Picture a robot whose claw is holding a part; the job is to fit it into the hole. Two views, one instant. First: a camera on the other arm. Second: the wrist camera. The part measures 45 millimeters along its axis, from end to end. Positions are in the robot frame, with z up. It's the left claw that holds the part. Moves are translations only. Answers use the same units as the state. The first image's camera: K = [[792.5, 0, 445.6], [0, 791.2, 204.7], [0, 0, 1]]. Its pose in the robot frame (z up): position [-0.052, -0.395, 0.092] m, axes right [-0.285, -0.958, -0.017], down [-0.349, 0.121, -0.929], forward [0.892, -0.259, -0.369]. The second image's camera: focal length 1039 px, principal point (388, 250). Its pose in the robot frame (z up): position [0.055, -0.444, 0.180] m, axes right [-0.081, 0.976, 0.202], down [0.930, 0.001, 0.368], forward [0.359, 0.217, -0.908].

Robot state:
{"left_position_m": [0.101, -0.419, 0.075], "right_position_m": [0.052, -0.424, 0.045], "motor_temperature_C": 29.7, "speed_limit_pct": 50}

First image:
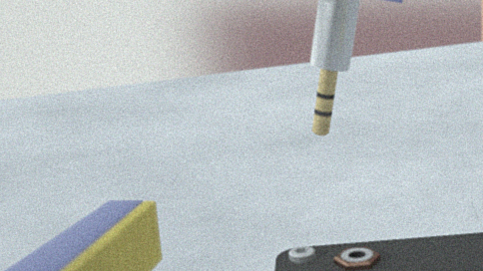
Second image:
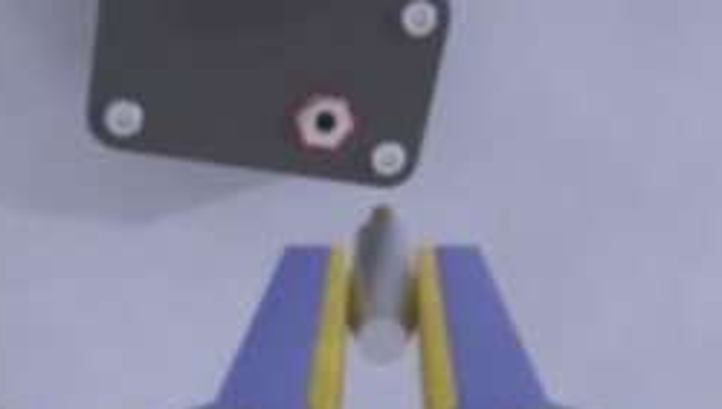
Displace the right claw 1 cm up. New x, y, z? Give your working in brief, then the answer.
Now at [0.052, -0.424, 0.045]
Move by [0.000, 0.000, 0.010]
x: 0.052 + 0.000 = 0.052
y: -0.424 + 0.000 = -0.424
z: 0.045 + 0.010 = 0.055
So: [0.052, -0.424, 0.055]
